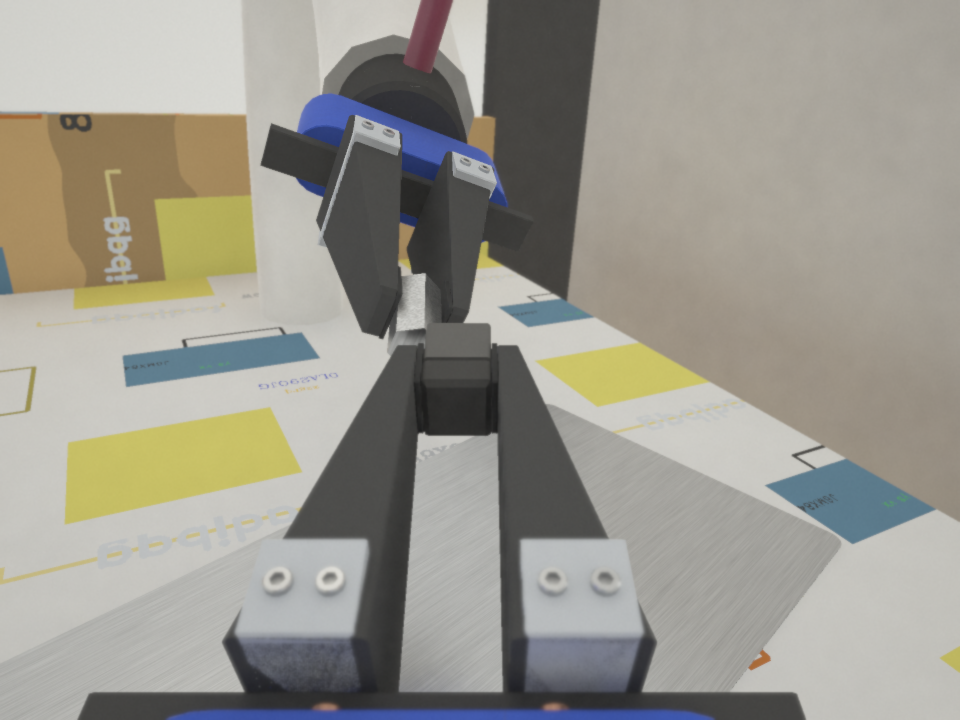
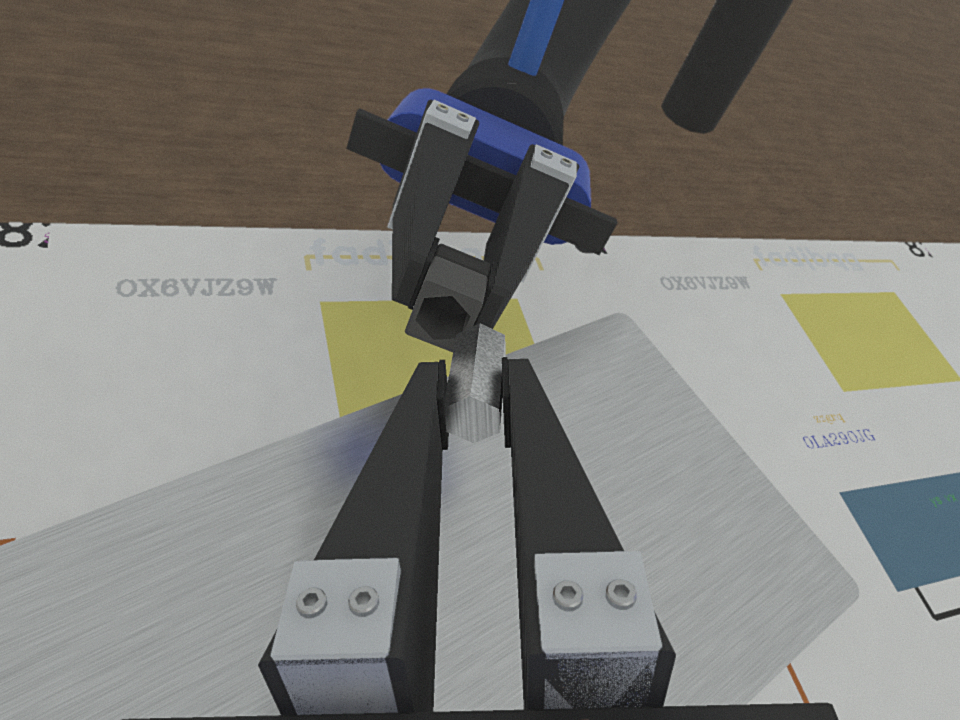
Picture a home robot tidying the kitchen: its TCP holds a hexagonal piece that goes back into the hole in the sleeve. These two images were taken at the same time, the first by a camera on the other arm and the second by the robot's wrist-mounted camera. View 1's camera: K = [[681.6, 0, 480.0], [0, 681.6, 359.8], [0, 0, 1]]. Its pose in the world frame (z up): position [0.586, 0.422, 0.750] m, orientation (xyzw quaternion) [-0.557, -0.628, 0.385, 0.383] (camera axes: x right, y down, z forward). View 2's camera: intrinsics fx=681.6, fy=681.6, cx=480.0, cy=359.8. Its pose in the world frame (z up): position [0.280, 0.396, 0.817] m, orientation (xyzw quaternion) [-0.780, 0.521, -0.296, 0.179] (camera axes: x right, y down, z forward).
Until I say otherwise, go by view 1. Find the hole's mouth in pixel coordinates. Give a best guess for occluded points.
(459, 351)
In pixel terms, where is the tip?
(414, 349)
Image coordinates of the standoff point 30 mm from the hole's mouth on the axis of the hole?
(461, 292)
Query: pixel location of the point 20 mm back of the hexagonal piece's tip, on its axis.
(415, 311)
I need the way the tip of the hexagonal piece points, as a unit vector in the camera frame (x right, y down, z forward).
[0.06, 0.60, -0.80]
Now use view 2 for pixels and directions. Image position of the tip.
(481, 346)
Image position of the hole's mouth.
(442, 318)
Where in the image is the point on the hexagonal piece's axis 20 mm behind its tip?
(475, 391)
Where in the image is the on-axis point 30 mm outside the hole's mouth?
(423, 381)
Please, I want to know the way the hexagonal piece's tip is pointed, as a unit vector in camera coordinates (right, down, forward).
[0.08, -0.62, 0.78]
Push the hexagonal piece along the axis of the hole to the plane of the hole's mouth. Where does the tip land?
(482, 339)
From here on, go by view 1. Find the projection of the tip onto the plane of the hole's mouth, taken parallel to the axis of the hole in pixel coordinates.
(413, 356)
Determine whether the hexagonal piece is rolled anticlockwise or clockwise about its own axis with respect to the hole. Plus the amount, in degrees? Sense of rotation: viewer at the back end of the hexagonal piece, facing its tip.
anticlockwise, 24°
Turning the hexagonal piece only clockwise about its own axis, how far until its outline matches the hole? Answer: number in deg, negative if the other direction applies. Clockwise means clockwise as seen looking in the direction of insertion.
24
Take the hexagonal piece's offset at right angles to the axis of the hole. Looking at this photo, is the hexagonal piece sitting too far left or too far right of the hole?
It's sitting too far left.
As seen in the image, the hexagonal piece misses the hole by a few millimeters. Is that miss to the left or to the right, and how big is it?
To the left, 12.7 mm
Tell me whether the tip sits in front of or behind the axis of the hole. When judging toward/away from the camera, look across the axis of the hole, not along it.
behind
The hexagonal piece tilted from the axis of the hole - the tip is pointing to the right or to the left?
right
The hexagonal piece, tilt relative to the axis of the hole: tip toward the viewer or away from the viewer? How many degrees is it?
toward, 2°
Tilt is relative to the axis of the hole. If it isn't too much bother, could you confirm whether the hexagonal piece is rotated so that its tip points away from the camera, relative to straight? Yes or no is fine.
No
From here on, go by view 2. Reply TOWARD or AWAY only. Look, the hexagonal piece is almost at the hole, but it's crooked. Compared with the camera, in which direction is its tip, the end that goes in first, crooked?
TOWARD
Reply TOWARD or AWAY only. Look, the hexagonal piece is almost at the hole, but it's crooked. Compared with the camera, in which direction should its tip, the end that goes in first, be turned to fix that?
AWAY
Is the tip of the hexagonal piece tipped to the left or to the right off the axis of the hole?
left
